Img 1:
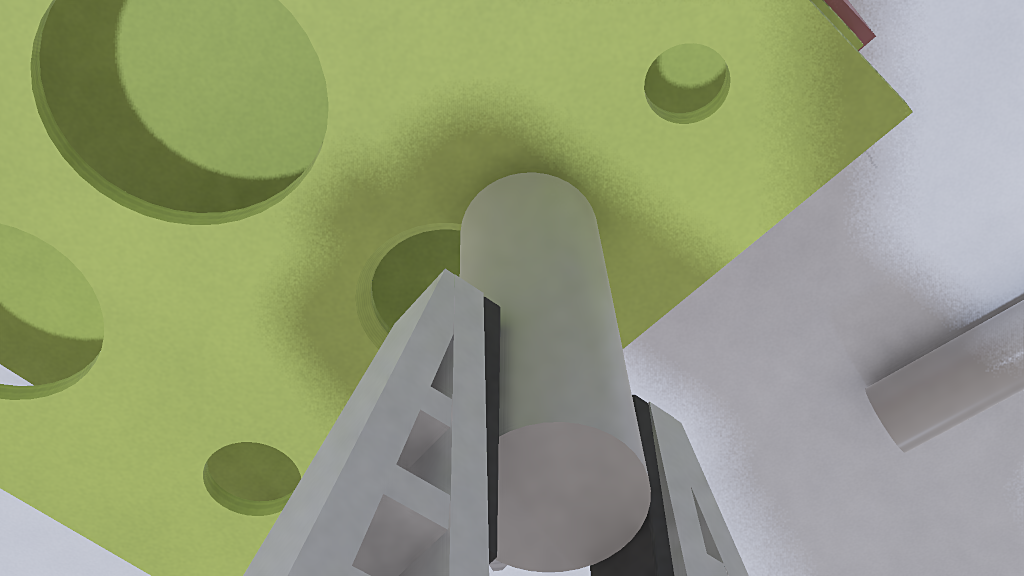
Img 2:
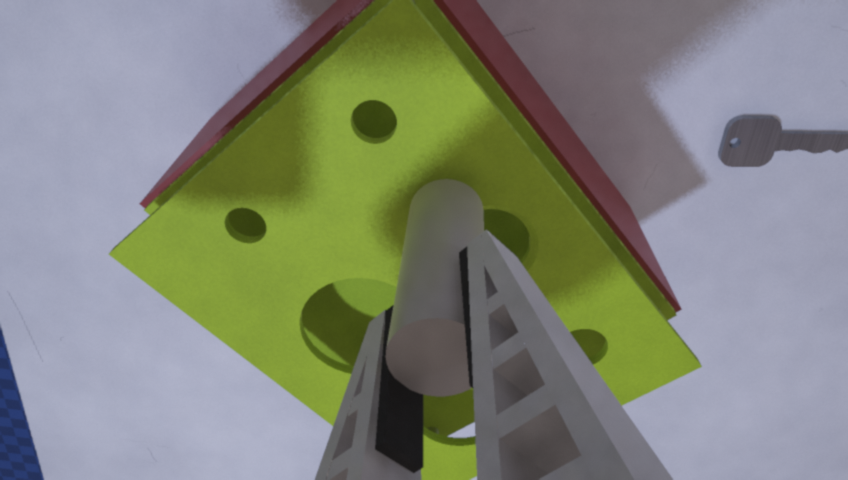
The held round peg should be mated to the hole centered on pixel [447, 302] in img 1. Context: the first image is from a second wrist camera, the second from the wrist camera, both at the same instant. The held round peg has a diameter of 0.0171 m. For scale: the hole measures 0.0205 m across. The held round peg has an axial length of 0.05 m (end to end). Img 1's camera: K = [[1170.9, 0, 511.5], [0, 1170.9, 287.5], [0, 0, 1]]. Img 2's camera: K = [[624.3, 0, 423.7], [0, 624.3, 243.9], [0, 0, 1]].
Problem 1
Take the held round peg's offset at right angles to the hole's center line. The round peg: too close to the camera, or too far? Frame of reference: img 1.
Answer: Too close

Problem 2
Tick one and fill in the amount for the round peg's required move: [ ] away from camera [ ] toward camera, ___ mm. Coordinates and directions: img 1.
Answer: Away from camera, 12.3 mm

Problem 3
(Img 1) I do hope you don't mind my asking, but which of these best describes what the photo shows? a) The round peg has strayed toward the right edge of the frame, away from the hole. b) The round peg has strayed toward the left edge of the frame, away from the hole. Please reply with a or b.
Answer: a

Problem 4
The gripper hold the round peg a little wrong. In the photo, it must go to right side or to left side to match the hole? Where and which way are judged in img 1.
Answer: Left side

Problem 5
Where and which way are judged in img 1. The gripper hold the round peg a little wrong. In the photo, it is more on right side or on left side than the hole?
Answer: Right side

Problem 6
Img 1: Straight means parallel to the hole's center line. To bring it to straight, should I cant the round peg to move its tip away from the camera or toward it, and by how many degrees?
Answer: Tip toward the camera, 2°
